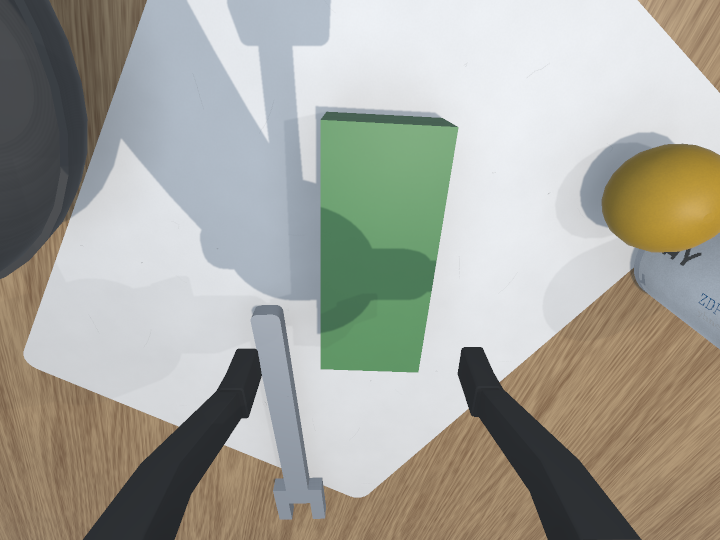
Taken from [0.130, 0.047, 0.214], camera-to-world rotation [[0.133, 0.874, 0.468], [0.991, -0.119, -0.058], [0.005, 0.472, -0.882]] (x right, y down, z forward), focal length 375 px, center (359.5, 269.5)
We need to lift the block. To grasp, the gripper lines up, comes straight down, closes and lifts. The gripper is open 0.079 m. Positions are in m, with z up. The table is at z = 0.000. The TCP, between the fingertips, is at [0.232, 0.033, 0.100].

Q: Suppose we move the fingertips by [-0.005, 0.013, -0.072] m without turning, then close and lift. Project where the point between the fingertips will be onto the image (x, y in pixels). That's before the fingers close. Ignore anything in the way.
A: [381, 263]

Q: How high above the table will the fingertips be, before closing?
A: 0.028 m

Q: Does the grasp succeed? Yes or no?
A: Yes

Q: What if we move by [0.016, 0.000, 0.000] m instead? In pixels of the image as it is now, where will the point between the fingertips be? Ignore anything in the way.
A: [364, 390]

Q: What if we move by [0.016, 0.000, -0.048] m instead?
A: [363, 322]

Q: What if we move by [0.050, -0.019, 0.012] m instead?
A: [331, 472]

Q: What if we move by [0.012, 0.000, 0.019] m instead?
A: [364, 421]
